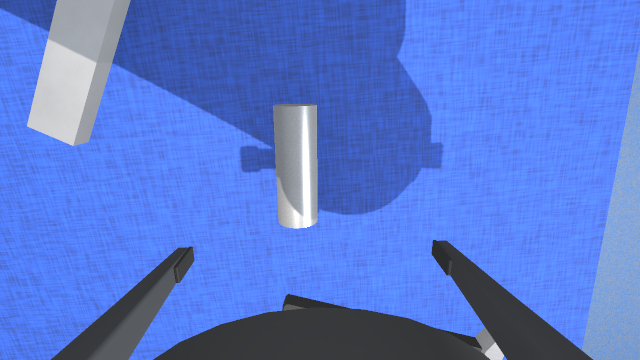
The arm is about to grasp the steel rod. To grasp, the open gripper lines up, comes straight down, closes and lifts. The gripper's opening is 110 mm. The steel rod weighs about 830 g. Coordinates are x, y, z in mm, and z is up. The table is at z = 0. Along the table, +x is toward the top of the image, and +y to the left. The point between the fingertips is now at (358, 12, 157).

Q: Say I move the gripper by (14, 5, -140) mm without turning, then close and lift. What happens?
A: It's held firmly, and lifts cleanly.

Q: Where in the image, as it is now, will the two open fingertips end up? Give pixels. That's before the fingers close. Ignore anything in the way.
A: (243, 157) and (369, 155)

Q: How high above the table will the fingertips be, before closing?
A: 17 mm

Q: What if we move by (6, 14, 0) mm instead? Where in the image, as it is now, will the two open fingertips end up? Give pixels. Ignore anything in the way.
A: (160, 241) and (402, 235)

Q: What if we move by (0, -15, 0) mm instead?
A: (227, 252) and (464, 246)
